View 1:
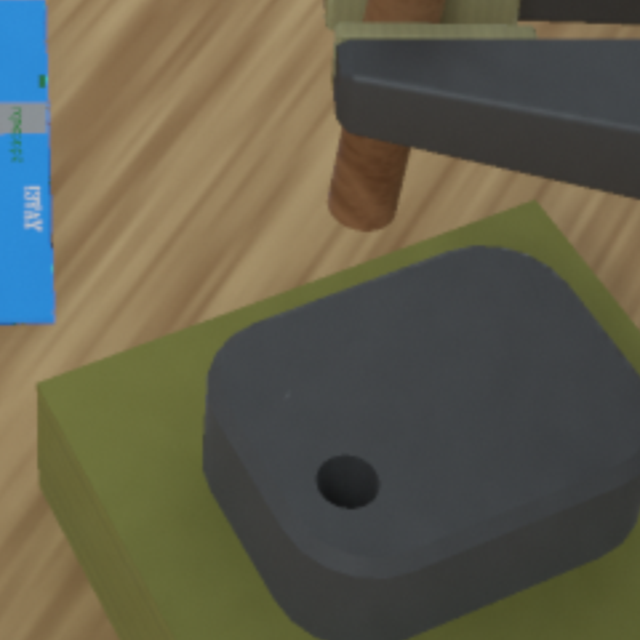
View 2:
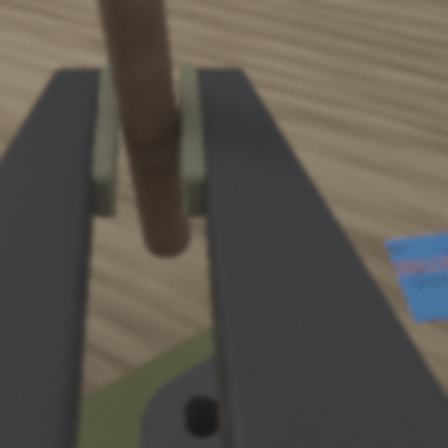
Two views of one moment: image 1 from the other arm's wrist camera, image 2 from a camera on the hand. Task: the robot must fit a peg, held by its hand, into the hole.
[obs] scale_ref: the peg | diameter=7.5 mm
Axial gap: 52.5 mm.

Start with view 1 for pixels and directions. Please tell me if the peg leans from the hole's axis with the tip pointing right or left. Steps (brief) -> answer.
Tip at (360, 211)
20 mm back along its center line: (388, 80)
If it were straight, that would be at (377, 83)
The difference has a component of 10.6 px right
At about 9.92 px/mm, that's 10.6 / 9.92 = 1.1 mm
Its back end leans asin(1.1 / 20) = 3° that way, so its tip points left
Answer: Left
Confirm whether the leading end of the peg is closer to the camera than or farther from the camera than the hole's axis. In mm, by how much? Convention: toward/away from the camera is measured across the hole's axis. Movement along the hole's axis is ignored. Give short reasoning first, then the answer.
View 1: tip at (360, 211), hole at (347, 481)
View 2: tip at (167, 239), hole at (202, 416)
Let g be the gap along the axis, d the offset away from view 1's camera, and s the offset to the right in view 1
s ≈ -2.8 mm
In view 1 it looks 28.5 mm out along the axis: 0.57 g + 0.82 d + 0.01 s = 28.5
In view 2 it looks -0.6 mm across the axis (right is positive): 0.96 d - 0.29 s = -0.6
Solving: g = 52.2 mm, d = -1.5 mm
Answer: 1.5 mm closer
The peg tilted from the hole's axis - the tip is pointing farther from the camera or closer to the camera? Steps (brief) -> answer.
If it were straight, the peg would be seen about 41° from end-on
It's seen about 43° from end-on
Its back end leans 43 - 41 = 2° farther from the camera, so its tip points closer to the camera
Answer: Closer
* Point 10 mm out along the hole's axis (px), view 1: (354, 434)
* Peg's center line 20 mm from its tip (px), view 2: (155, 157)
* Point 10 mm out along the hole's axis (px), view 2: (197, 391)
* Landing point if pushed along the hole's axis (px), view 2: (196, 399)
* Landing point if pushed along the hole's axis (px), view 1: (323, 487)
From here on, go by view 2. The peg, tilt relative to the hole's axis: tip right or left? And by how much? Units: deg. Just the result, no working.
1 degree left
